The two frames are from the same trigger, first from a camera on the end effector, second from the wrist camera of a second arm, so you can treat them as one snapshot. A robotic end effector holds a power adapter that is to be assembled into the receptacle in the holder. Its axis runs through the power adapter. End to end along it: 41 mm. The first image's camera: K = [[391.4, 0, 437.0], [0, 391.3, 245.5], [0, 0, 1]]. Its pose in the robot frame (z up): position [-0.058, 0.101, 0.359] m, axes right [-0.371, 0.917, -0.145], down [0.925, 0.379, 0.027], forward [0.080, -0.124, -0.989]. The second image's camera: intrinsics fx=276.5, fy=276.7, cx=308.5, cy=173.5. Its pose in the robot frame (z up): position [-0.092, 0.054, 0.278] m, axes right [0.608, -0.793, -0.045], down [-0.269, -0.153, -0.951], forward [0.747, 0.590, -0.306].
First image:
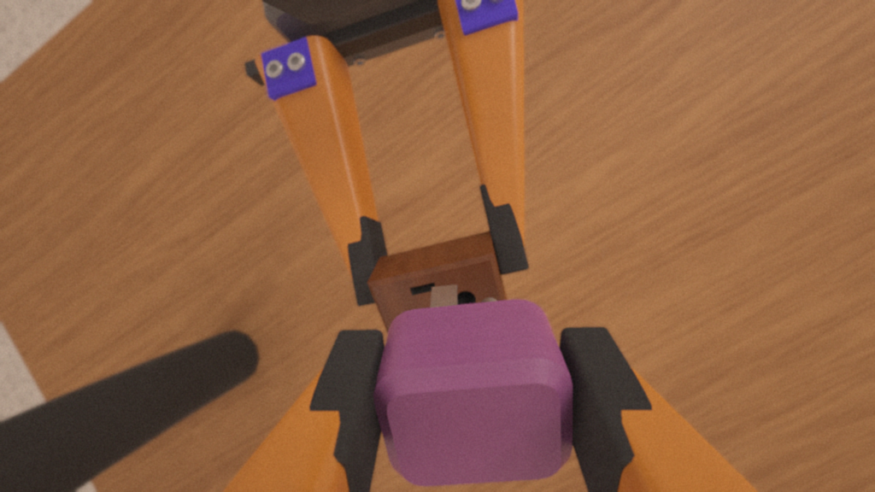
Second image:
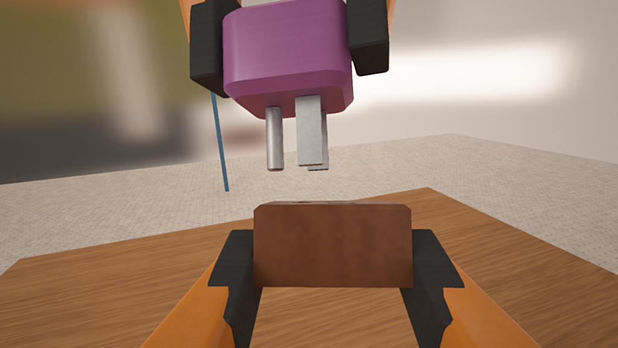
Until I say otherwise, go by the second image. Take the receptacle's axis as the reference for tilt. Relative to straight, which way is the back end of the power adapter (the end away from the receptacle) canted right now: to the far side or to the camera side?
Far side

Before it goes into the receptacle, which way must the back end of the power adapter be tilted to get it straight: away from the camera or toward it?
The back end must be tilted 2° toward the camera.

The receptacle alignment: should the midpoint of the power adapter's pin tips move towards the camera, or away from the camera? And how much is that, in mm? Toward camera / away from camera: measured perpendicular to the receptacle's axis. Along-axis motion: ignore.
3 mm away

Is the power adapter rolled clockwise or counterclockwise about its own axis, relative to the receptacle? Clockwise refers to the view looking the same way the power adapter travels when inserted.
clockwise

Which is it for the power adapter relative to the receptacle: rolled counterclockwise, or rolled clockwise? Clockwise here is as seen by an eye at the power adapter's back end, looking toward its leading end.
clockwise

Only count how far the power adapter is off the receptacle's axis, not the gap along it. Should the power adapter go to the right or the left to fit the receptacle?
It should go to the right.

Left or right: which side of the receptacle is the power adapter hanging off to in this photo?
left

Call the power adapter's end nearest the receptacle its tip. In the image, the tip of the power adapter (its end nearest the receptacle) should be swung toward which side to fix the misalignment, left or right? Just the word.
left

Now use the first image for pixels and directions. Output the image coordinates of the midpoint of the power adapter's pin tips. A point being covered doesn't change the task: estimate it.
(466, 306)

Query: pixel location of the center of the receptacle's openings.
(446, 304)

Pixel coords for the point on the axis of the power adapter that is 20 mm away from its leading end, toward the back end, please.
(470, 356)

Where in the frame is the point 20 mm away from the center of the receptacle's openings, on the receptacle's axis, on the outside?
(441, 346)

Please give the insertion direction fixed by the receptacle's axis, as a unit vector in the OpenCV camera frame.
[0.07, -0.38, 0.92]

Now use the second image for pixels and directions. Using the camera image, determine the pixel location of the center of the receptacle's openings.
(322, 202)

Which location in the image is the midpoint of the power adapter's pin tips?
(296, 169)

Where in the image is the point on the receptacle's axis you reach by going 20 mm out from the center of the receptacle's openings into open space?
(321, 131)

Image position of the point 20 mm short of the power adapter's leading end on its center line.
(293, 98)

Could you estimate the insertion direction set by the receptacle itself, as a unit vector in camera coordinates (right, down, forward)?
[0.01, 1.00, -0.06]

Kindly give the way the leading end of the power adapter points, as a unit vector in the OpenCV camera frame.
[0.04, 1.00, -0.09]

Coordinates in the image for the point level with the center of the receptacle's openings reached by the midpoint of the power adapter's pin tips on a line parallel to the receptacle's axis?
(296, 202)

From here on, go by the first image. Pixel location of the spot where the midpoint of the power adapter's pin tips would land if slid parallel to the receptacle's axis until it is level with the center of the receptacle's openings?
(467, 289)

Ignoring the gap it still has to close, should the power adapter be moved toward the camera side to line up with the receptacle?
No
